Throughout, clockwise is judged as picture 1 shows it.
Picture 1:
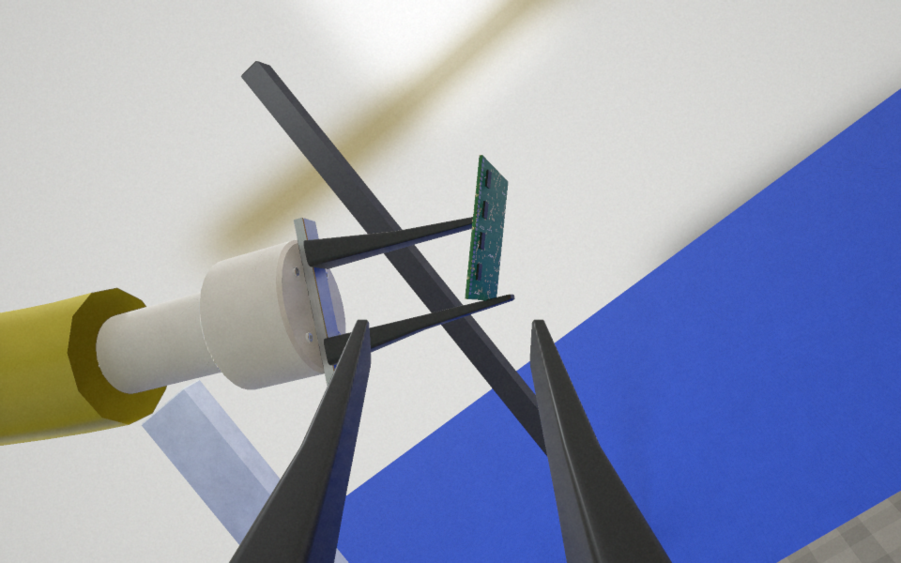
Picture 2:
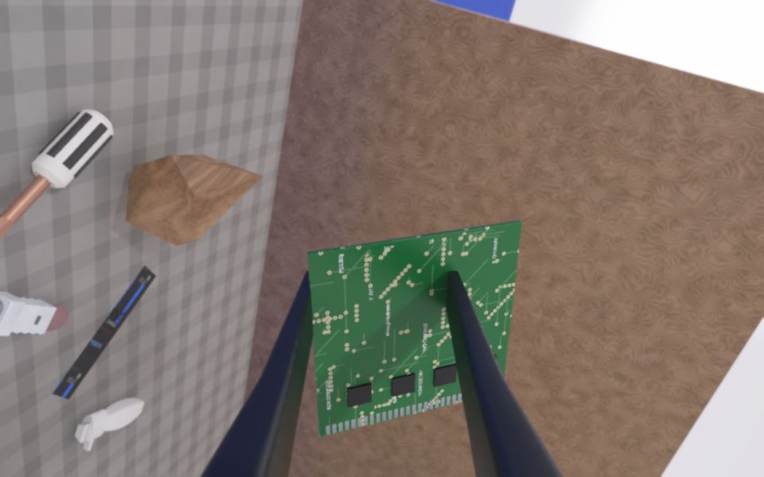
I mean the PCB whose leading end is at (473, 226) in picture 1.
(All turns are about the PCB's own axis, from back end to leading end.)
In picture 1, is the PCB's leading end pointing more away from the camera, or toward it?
Toward
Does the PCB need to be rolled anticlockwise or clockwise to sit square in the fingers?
Anticlockwise
